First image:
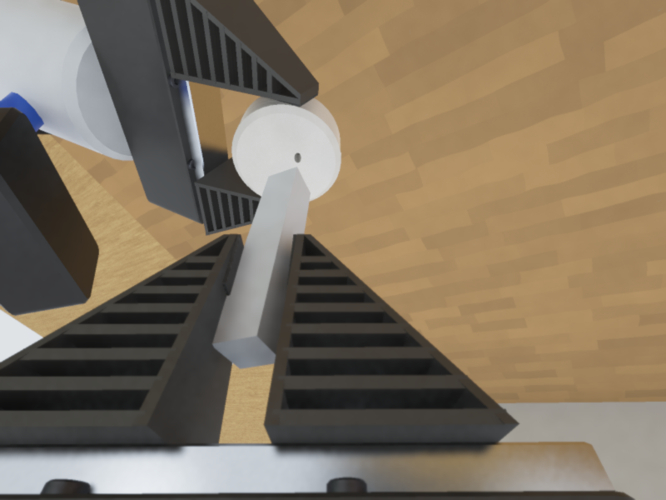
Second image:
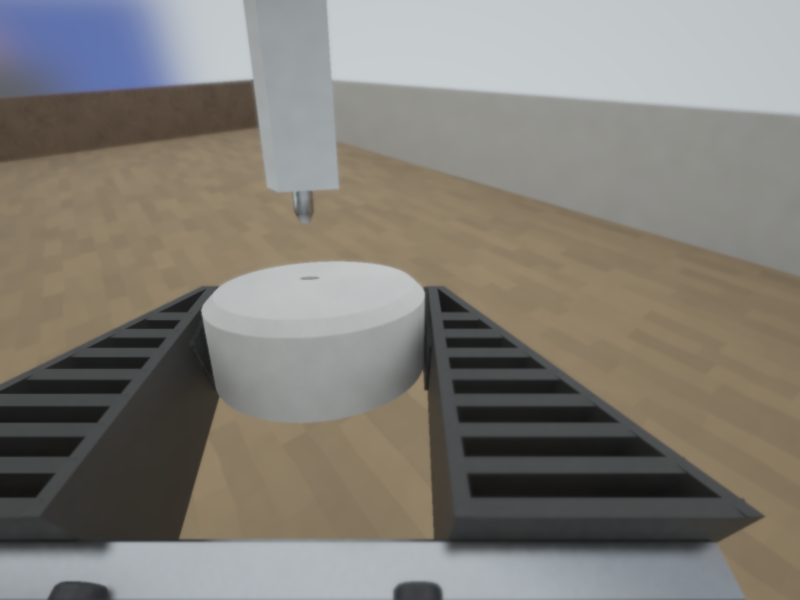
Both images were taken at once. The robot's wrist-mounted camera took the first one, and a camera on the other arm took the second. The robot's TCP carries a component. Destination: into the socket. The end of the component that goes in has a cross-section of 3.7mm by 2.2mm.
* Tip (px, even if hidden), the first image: (292, 174)
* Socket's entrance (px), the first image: (297, 157)
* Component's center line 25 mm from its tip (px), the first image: (280, 221)
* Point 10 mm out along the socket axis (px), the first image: (295, 172)
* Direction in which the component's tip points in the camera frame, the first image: [0.04, -0.69, 0.72]
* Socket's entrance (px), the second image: (309, 278)
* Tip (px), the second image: (305, 222)
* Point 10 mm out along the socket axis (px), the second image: (304, 226)
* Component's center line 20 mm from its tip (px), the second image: (293, 101)
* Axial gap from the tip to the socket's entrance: 10.9 mm
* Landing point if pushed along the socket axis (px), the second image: (310, 279)
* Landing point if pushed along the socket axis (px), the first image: (295, 158)
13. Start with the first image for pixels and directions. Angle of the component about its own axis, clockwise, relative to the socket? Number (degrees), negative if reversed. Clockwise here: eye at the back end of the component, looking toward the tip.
-26.2
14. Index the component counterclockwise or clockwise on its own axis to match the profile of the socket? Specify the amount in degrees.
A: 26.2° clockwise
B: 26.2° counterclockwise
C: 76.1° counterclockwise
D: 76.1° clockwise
A
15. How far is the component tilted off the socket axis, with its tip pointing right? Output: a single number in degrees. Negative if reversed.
2.6
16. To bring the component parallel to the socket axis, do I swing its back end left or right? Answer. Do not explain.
Right
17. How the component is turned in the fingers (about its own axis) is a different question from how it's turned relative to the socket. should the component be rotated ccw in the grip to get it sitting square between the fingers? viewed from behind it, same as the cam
no
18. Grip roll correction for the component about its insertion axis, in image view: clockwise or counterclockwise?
clockwise
